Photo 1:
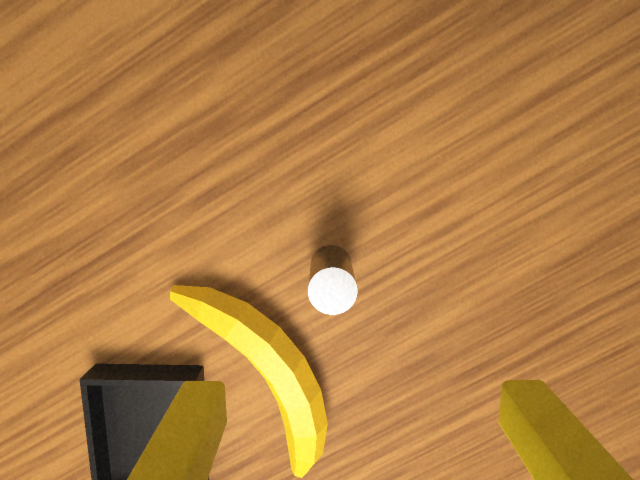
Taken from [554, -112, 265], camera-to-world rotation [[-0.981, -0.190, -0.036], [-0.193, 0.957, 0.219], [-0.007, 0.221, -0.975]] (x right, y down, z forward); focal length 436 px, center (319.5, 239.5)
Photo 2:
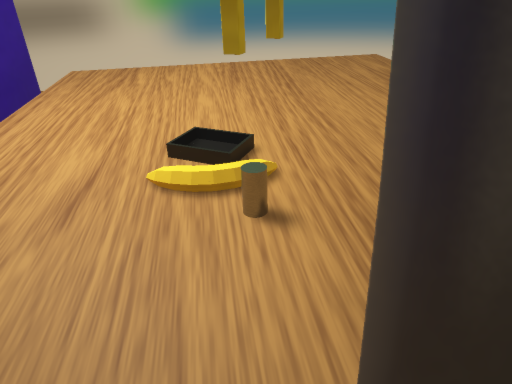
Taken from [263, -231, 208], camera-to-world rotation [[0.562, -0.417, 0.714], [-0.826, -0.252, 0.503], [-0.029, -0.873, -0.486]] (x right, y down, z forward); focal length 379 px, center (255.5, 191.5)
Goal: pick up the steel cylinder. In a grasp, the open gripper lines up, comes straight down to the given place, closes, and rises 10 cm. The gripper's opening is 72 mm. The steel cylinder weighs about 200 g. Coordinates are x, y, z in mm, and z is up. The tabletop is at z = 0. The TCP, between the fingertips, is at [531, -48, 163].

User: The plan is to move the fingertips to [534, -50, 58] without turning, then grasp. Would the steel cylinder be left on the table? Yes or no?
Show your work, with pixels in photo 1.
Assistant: Open fingertips: [265, 274] and [411, 273]
Their height above the table: 58 mm
Way in: clear.
Between the pads: nothing. They close 8 mm short of it.
Answer: Yes
